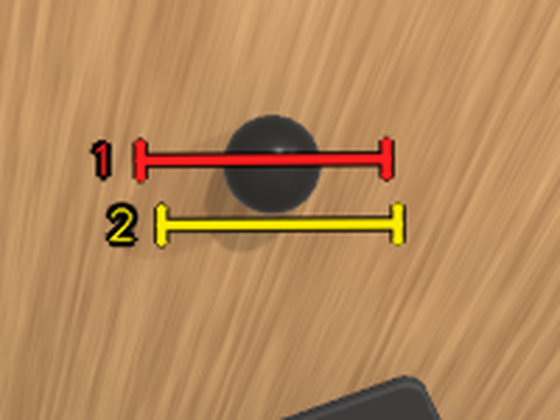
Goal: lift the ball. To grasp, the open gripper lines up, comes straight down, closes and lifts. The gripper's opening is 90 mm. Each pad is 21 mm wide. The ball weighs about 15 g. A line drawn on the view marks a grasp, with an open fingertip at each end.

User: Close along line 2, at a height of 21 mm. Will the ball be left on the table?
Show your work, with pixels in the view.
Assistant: Open fingertips: (161, 225) and (397, 223)
Way in: clear.
The fingers overlap it by 10 mm from their tips.
They only catch its edge, so the first finger pushes it aside.
Answer: Yes
